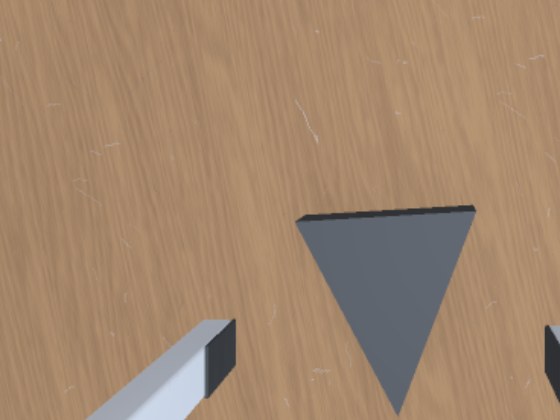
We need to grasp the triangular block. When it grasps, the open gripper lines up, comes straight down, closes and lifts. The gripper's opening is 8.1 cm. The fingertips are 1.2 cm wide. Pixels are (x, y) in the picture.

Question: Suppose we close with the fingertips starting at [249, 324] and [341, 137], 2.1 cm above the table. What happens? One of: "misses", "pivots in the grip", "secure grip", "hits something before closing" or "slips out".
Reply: misses
